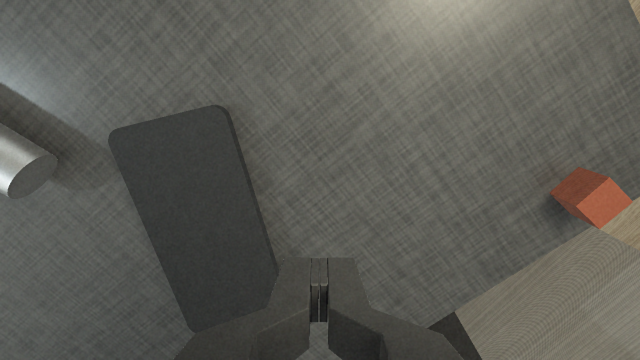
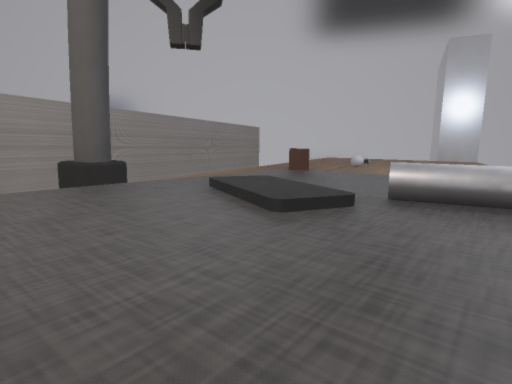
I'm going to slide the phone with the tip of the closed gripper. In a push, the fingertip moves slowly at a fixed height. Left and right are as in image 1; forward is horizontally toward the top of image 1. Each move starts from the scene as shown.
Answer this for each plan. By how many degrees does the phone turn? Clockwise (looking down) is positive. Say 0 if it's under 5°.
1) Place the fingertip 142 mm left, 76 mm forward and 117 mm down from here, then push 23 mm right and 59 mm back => 0
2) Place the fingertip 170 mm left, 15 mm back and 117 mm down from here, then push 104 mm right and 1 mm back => 36
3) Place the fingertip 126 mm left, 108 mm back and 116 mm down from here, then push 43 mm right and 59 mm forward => -15
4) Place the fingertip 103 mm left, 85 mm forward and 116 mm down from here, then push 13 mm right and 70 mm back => 0
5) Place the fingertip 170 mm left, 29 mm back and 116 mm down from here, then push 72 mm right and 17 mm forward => 21
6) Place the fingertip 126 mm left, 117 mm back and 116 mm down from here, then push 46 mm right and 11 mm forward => -18
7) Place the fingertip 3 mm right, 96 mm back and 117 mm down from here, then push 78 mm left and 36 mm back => 31
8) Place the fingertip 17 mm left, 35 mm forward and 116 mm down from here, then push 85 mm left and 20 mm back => -30
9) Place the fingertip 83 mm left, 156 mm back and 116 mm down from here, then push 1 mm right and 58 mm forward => 0
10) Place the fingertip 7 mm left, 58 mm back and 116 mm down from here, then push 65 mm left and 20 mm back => 28
